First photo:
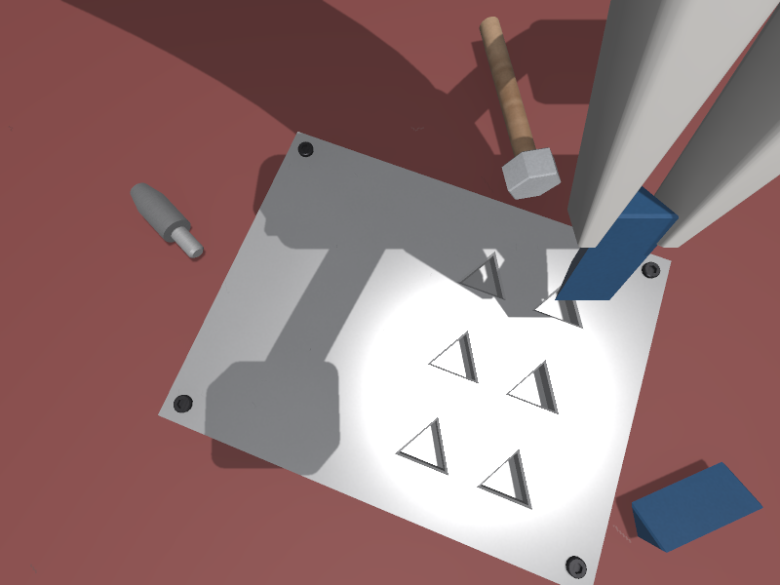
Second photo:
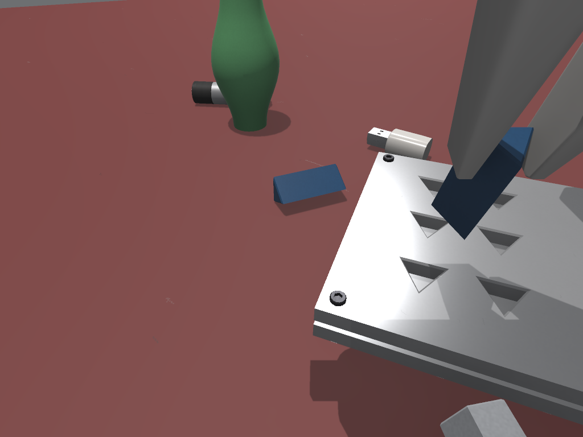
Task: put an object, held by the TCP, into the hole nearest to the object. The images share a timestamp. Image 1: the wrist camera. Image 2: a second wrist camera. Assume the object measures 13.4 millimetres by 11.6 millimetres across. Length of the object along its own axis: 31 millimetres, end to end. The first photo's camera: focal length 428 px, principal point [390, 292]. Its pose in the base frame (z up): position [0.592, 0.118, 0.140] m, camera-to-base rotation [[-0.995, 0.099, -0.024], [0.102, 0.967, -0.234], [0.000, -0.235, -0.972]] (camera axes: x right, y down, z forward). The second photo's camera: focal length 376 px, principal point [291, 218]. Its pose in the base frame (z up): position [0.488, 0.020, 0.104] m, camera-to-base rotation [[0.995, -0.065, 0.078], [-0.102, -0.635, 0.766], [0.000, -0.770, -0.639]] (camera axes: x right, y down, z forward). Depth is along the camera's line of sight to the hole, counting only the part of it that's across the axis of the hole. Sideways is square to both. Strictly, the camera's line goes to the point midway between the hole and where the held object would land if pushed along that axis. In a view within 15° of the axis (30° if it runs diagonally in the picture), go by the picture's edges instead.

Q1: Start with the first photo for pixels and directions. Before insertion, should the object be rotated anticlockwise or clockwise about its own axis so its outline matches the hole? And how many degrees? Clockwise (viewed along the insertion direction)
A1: 21.0 degrees clockwise

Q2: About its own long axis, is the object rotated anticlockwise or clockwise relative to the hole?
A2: Anticlockwise

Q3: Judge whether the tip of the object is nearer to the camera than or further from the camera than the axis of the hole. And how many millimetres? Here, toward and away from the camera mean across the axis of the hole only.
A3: 4.5 mm nearer

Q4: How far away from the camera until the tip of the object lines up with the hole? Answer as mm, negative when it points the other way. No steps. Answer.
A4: 4.5

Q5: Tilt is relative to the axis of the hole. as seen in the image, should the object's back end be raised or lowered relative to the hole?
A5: it should be lowered.

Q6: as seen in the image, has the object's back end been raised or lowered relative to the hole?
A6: it's been raised.
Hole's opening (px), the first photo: [561, 305]
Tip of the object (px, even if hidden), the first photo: [577, 287]
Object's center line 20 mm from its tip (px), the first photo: [613, 237]
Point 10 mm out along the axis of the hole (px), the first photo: [575, 297]
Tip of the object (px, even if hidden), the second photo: [456, 217]
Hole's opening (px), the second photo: [422, 272]
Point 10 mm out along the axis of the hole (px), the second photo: [429, 250]
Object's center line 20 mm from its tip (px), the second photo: [488, 171]
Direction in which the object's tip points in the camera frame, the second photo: [0.00, 0.54, 0.84]
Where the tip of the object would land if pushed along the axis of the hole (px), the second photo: [437, 271]
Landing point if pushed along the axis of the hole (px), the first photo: [545, 306]
